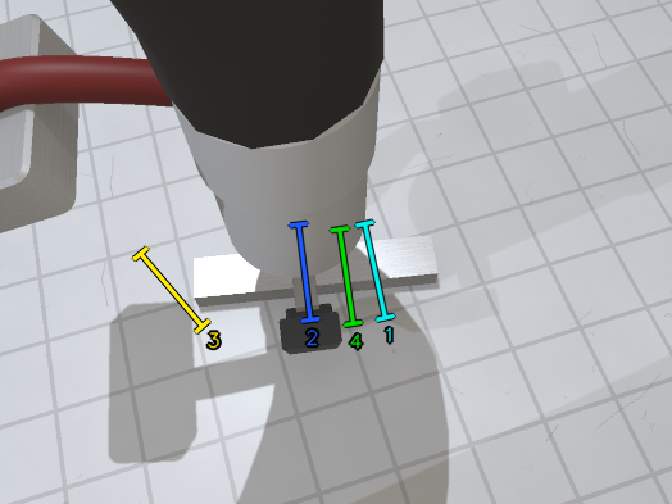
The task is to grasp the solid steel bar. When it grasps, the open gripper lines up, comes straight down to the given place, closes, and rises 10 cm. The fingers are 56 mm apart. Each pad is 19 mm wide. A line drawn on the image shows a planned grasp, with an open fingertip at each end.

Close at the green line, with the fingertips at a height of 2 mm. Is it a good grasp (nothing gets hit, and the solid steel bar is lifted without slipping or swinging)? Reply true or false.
true
